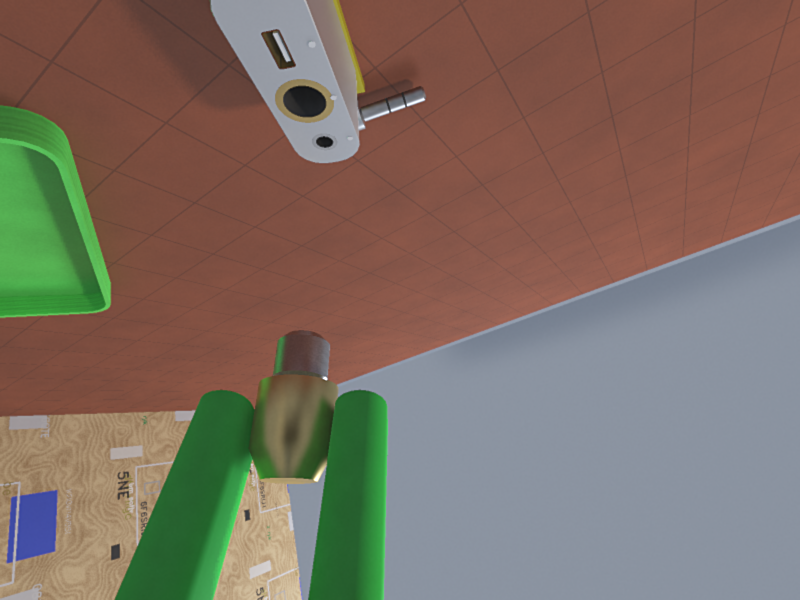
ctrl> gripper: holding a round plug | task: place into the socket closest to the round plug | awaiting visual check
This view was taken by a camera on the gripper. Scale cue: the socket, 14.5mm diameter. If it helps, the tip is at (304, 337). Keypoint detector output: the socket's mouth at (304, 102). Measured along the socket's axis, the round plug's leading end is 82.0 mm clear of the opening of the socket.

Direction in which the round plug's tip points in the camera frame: [0.00, -0.88, 0.47]
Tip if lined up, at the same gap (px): (305, 338)
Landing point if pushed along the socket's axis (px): (304, 100)

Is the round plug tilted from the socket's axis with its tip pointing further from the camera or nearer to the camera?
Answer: Further

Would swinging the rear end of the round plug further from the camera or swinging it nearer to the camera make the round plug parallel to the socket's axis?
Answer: Further
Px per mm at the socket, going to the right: 3.0

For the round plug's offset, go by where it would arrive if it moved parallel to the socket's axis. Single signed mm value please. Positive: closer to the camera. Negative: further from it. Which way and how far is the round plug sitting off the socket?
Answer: 0.9

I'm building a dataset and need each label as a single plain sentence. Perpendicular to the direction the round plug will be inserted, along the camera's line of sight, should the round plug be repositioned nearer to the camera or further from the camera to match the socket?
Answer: It should be repositioned further from the camera.

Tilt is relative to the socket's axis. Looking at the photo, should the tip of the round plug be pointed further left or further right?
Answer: It should be pointed further left.

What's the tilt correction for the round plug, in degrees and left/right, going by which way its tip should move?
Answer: 6° left
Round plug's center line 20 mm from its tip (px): (296, 410)
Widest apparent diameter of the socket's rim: 44 px
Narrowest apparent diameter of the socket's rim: 31 px
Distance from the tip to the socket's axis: 0.9 mm
